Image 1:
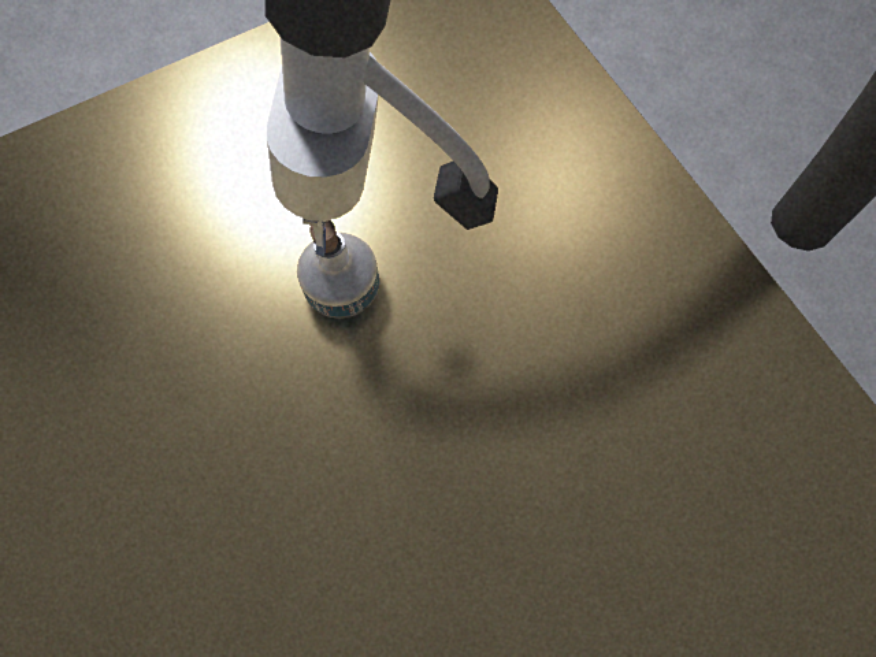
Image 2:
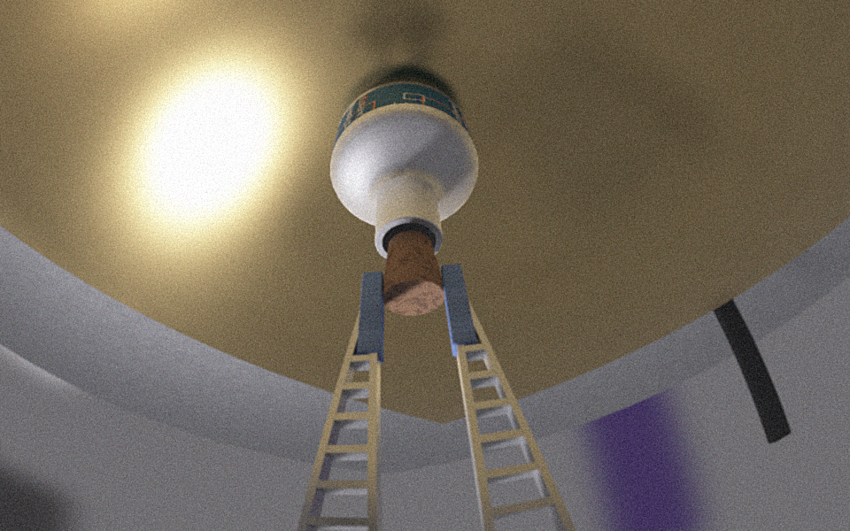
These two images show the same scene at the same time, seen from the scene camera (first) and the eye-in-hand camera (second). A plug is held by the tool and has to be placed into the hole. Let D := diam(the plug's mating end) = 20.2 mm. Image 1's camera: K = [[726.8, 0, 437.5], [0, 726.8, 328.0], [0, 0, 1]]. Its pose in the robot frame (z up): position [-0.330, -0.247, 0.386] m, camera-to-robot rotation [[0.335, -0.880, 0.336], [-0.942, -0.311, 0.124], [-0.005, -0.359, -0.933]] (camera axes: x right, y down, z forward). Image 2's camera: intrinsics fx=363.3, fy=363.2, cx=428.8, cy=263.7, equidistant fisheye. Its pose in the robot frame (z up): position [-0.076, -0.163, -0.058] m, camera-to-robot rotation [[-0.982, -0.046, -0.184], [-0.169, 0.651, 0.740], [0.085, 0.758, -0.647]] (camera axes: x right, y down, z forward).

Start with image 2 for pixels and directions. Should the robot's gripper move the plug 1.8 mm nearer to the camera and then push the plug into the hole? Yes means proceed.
Yes. It's already straight, so go ahead.
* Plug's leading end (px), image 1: (327, 243)
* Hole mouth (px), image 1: (329, 244)
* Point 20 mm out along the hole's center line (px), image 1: (325, 232)
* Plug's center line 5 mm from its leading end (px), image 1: (326, 241)
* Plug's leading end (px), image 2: (410, 246)
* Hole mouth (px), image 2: (409, 242)
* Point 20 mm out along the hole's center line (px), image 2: (411, 283)
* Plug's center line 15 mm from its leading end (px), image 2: (412, 276)
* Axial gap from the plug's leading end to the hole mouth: 0.1 mm
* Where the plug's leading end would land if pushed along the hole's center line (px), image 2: (410, 245)
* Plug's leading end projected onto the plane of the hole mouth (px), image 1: (327, 244)

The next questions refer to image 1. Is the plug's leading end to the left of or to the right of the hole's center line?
Left
